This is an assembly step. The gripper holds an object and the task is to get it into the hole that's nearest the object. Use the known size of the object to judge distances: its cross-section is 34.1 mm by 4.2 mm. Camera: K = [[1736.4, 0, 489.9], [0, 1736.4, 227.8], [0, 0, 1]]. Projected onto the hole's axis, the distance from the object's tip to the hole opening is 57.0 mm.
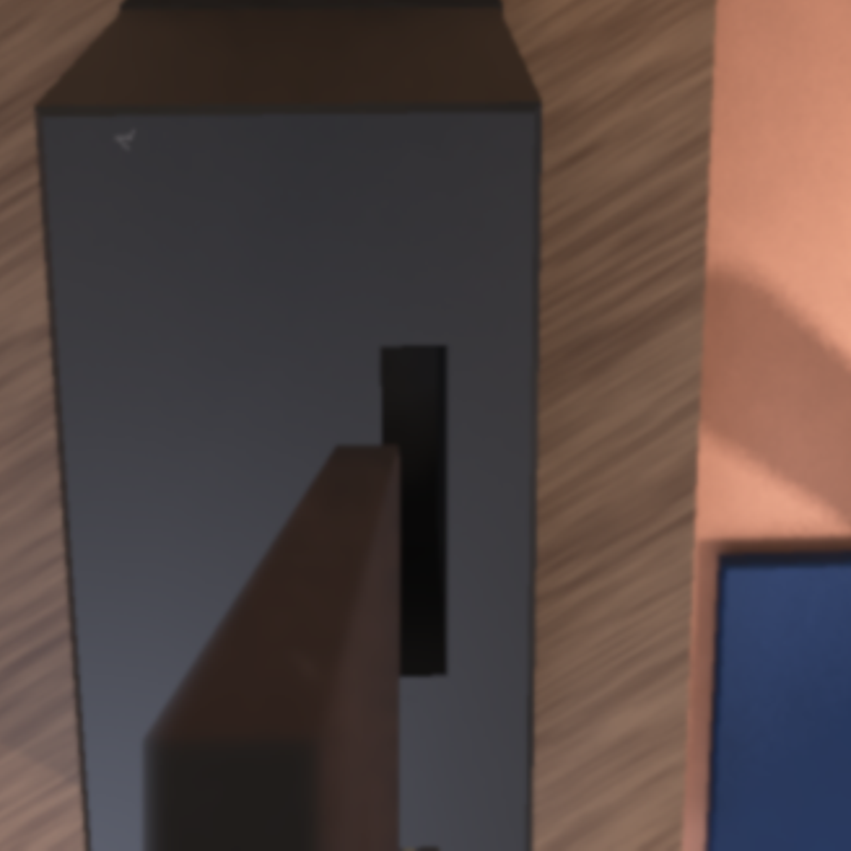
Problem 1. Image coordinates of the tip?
(368, 699)
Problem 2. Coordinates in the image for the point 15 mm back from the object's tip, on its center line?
(357, 761)
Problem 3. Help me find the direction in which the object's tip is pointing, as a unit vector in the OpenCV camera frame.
[-0.03, 0.03, 1.00]
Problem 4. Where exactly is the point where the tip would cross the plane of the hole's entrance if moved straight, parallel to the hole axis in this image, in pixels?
(370, 391)
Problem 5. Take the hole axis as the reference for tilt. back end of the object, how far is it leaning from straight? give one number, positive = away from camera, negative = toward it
-18°
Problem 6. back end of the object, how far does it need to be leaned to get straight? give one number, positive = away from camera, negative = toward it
+18°
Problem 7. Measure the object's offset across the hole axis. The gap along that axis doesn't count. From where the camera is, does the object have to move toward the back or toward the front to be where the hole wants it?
back
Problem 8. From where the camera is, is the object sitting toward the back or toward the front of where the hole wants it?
front
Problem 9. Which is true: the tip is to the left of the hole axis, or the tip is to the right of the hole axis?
Left
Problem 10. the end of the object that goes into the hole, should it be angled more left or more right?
left
